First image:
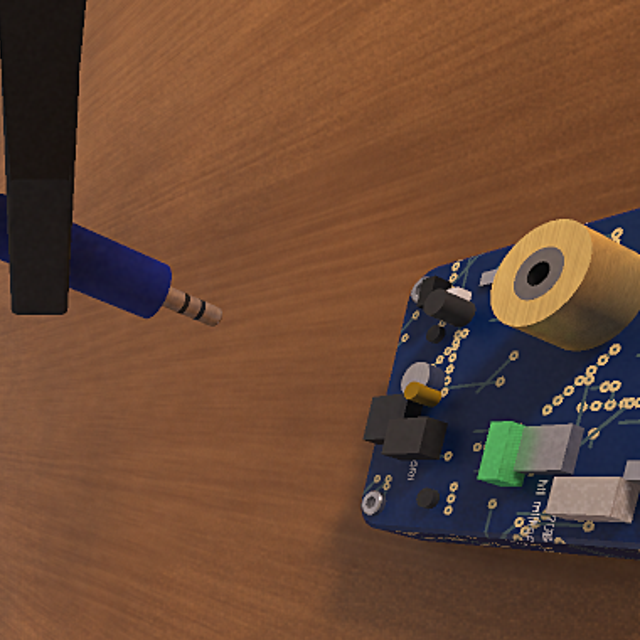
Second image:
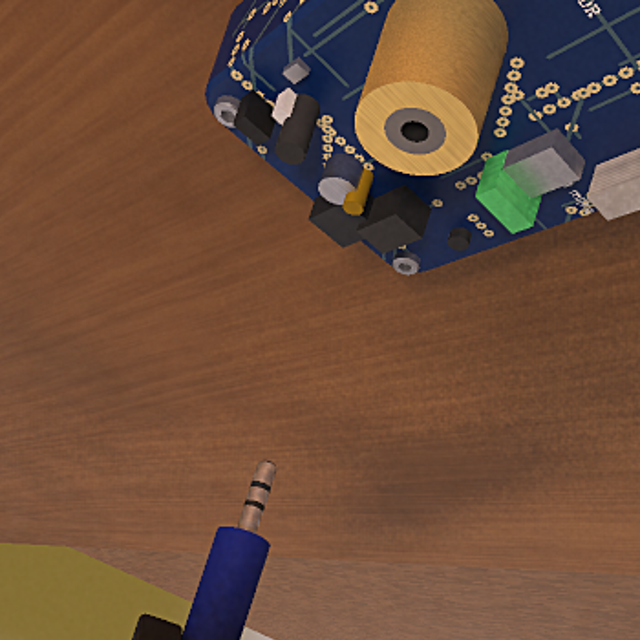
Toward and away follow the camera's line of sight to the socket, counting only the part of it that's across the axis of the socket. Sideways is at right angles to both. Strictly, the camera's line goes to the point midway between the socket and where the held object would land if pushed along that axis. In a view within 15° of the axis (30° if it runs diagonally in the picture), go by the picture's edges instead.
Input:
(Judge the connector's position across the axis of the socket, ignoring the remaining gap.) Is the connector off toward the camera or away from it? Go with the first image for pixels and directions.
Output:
away
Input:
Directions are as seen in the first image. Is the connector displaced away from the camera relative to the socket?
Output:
Yes
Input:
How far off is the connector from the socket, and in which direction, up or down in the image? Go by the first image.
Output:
25.2 mm down
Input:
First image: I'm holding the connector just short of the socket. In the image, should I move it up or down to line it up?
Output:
up
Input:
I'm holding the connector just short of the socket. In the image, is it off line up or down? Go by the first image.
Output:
down
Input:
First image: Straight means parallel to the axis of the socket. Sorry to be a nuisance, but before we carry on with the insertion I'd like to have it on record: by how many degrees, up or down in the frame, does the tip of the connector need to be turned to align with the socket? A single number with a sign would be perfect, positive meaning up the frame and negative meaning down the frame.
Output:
+3°
